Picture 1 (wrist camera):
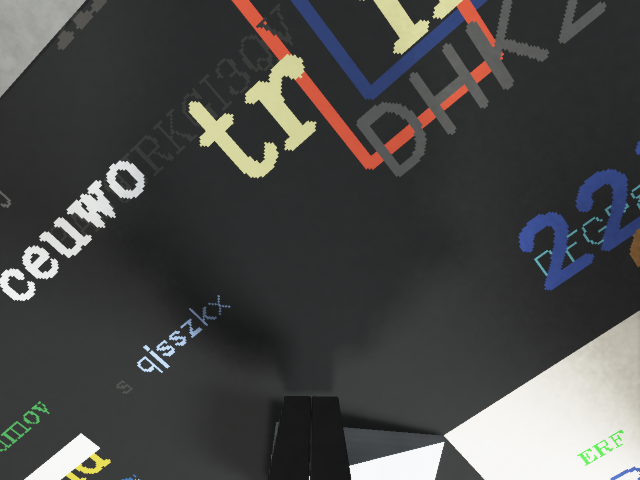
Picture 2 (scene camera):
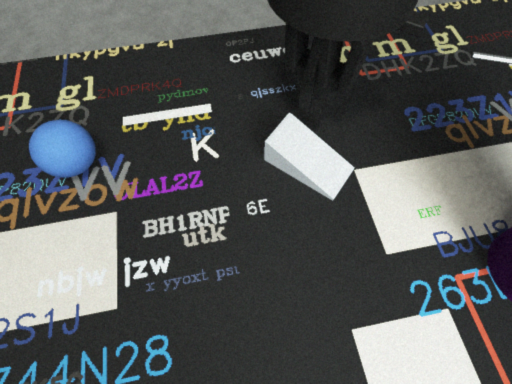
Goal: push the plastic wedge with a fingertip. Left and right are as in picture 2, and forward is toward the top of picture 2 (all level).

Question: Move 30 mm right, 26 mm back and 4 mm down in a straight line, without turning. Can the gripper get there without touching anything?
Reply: Yes
